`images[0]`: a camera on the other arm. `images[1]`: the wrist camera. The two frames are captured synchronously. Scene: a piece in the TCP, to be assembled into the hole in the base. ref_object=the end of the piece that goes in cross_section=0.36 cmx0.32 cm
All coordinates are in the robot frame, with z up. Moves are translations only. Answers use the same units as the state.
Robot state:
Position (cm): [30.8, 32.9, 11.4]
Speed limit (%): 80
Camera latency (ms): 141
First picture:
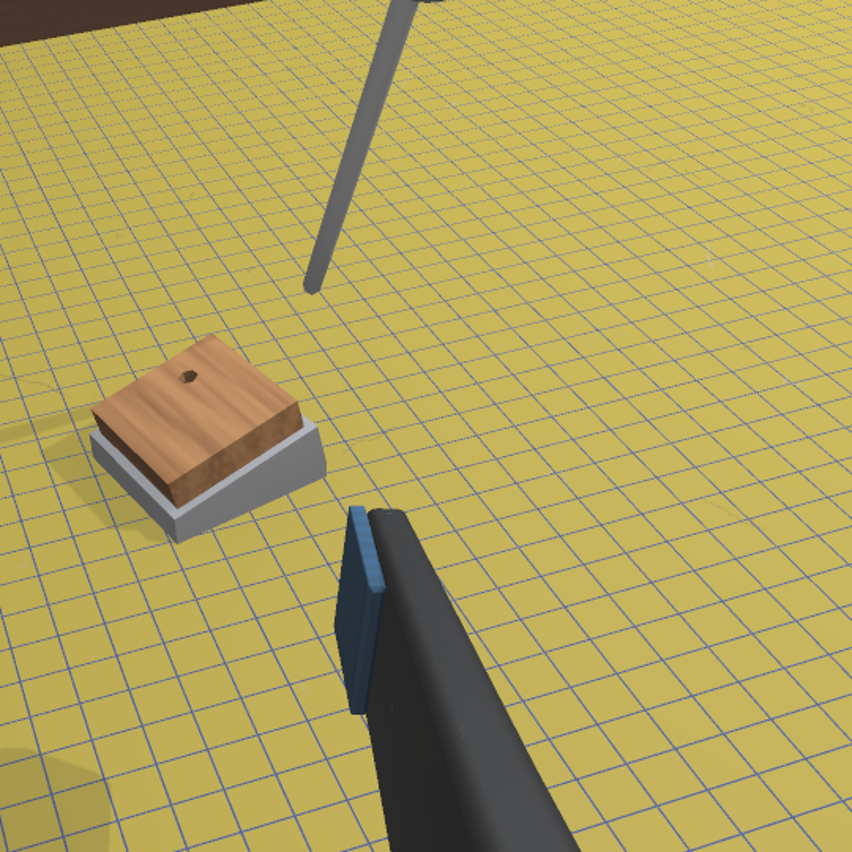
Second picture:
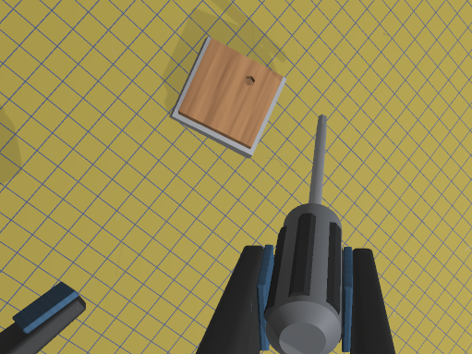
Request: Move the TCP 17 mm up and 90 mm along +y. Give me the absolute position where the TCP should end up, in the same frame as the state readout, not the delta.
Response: [30.8, 41.9, 13.1]
